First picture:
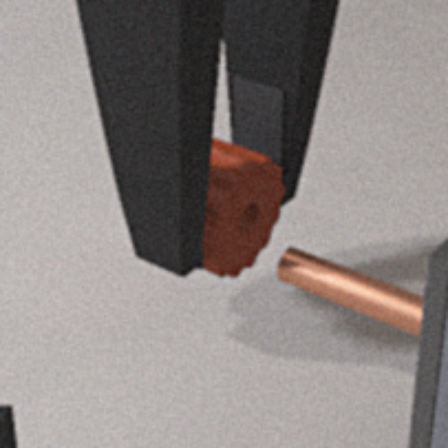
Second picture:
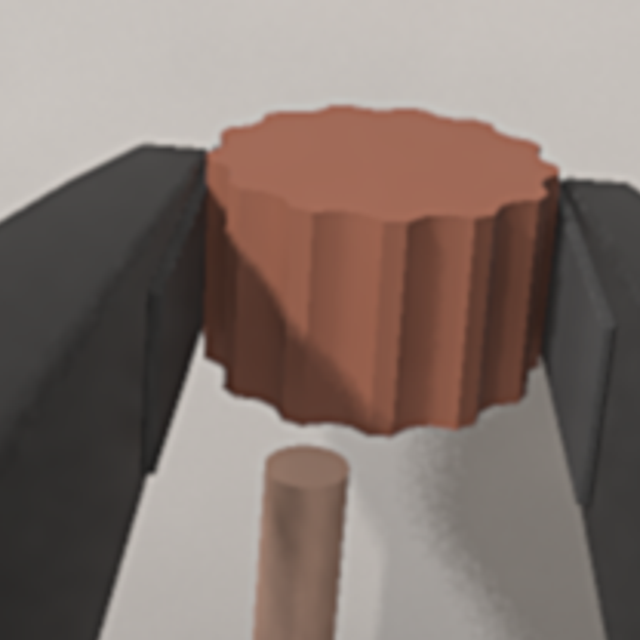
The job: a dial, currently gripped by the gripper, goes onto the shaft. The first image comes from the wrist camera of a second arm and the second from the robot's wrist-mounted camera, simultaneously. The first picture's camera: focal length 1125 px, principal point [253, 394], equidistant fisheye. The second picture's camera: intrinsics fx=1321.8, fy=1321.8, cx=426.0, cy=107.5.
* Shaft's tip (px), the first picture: [287, 263]
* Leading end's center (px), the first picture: [249, 219]
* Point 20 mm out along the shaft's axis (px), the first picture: [215, 236]
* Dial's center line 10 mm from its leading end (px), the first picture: [213, 204]
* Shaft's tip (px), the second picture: [307, 465]
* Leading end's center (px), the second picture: [372, 348]
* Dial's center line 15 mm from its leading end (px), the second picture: [382, 190]
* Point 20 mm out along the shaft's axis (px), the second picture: [322, 265]
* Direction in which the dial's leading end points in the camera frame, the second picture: [-0.07, 0.96, 0.29]
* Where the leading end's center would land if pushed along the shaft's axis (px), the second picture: [359, 492]
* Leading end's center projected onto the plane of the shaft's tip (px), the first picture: [300, 238]
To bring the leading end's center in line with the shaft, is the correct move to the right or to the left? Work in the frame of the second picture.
Left
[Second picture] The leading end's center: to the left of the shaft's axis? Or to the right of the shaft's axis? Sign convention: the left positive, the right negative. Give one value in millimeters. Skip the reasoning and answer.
-5.0
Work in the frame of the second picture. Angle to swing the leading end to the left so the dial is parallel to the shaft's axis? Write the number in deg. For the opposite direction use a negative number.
1
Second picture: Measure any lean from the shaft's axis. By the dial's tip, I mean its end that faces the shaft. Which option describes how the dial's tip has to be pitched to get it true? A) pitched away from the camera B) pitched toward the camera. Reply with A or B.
B
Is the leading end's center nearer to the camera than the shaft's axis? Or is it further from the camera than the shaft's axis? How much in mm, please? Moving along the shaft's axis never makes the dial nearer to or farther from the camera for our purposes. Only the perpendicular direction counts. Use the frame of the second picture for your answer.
Nearer, 4.2 mm
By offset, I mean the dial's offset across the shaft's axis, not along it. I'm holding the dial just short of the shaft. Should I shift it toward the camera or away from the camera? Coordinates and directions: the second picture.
I should shift it away from the camera.
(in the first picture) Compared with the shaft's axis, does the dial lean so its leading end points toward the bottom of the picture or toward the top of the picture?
Down
